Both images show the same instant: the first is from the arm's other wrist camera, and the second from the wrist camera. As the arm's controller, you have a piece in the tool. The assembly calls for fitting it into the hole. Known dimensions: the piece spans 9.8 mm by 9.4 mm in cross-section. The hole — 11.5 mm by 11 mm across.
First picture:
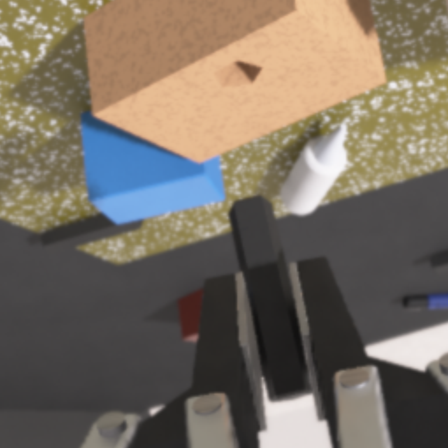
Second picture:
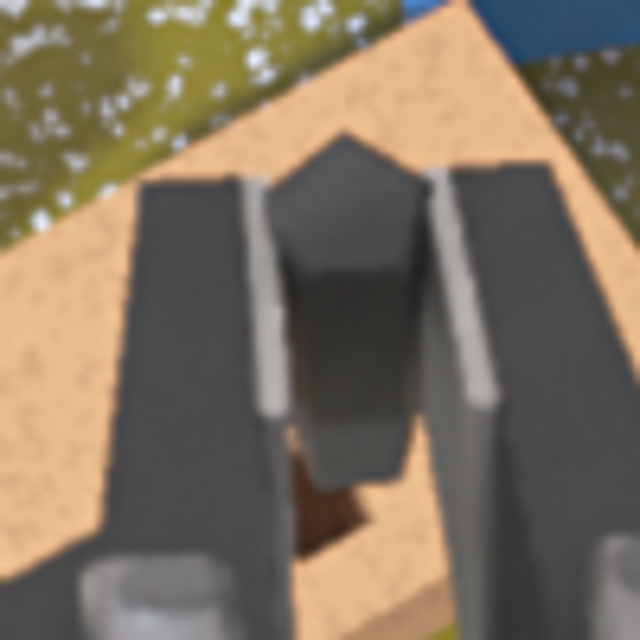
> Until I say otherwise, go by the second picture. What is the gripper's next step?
Tilt the piece's rear end 4° right, pivoting on its tip. Turn it 29° counterclockwise, as seen from its rear end. Move the piece 1.7 mm left and 4.4 mm up in the image. Then guide it straight in.
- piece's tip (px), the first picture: (248, 203)
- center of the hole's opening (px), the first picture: (237, 74)
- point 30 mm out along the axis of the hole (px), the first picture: (255, 195)
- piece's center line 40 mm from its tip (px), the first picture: (289, 385)
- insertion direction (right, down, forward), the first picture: [-0.13, -0.95, 0.27]
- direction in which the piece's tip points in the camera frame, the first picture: [-0.20, -0.95, 0.26]
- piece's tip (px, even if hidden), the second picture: (355, 431)
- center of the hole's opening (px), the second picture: (307, 493)
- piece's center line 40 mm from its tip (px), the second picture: (349, 224)
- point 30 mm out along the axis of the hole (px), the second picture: (327, 385)
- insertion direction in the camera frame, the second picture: [-0.01, 0.34, 0.94]
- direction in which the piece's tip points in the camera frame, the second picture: [0.06, 0.35, 0.93]
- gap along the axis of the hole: 33.3 mm
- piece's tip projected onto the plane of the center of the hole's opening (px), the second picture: (329, 545)
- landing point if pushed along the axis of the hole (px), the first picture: (228, 65)
